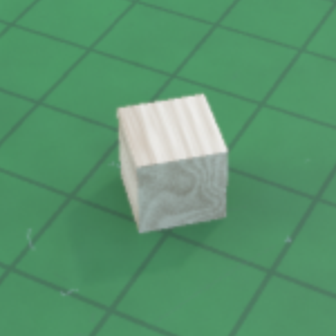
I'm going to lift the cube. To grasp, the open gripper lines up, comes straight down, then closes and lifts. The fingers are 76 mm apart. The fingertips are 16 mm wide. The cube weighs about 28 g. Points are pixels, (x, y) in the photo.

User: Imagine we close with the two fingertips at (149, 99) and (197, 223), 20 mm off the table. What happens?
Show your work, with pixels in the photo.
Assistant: Way in: clear.
The fingers overlap it by 15 mm from their tips.
Width at the pads: 35 mm
Once gripped, the pads press on it head-on.
Weight: about 28 g
Center of mass: (171, 162), 1 mm horizontally from the middle of where it's gripped
The pads can hold that.
Answer: It's held firmly, and lifts cleanly.
